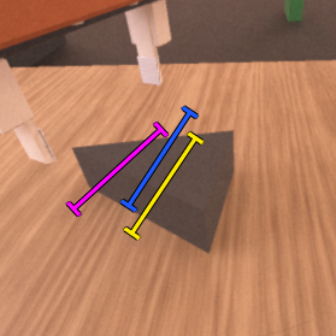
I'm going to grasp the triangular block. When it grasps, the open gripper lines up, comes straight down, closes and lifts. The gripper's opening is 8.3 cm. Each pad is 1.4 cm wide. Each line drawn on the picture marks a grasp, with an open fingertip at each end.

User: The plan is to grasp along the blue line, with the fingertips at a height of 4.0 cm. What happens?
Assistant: The fingers miss it, and close on air.
